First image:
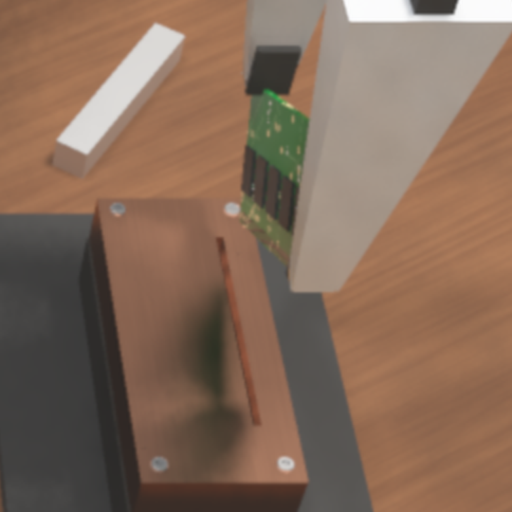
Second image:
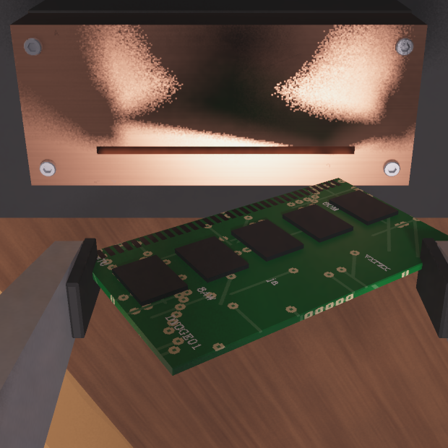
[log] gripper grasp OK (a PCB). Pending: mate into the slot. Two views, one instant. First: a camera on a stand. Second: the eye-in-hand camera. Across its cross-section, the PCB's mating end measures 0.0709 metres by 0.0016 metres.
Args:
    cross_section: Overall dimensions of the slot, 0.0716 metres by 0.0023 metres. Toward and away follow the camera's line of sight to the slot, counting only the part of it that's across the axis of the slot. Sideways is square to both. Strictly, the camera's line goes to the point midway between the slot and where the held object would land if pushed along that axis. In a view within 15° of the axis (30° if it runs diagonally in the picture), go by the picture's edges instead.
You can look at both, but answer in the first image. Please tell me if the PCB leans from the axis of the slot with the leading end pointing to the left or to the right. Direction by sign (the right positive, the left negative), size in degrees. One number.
11
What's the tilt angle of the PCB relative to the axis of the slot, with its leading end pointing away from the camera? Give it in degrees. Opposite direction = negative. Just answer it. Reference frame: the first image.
-32
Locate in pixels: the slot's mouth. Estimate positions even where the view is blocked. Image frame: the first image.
(237, 328)
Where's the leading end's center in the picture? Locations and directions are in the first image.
(272, 251)
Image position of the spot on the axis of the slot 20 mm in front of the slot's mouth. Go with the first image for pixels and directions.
(251, 281)
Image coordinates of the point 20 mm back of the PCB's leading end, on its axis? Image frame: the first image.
(279, 180)
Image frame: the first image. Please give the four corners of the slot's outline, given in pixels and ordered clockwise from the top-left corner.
(215, 238), (223, 238), (261, 423), (253, 423)
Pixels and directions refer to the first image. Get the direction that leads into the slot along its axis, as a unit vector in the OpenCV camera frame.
[0.00, 0.62, 0.78]
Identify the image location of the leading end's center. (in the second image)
(223, 214)
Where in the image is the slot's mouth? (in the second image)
(225, 150)
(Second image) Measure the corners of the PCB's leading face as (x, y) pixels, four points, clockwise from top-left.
(85, 253), (333, 178), (333, 184), (85, 259)
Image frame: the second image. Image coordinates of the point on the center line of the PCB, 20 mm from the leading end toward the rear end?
(274, 252)
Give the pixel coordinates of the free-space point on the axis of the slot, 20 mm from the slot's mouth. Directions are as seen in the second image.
(224, 180)
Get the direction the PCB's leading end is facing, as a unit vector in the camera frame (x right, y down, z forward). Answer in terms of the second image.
[-0.55, -0.34, 0.76]
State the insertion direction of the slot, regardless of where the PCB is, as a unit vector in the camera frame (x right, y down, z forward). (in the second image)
[0.00, -0.40, 0.92]
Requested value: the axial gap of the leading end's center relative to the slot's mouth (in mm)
32.4
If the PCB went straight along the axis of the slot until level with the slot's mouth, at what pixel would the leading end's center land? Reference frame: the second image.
(224, 161)
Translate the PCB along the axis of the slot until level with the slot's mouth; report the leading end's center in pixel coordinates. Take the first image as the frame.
(249, 328)
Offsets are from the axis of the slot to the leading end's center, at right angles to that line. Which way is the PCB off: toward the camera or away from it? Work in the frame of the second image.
Away from the camera, 3.3 mm.
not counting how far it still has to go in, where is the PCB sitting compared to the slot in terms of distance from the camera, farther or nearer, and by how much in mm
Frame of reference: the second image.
farther, 3.3 mm
